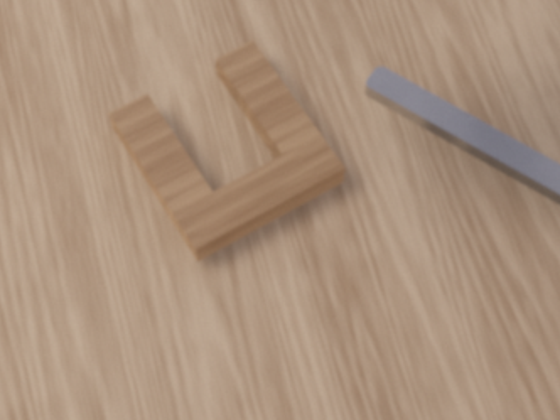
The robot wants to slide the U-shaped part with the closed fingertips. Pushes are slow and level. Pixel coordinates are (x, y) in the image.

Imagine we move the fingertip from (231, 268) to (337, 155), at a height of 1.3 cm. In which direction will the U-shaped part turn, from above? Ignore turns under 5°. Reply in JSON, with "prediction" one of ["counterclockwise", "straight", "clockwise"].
{"prediction": "counterclockwise"}
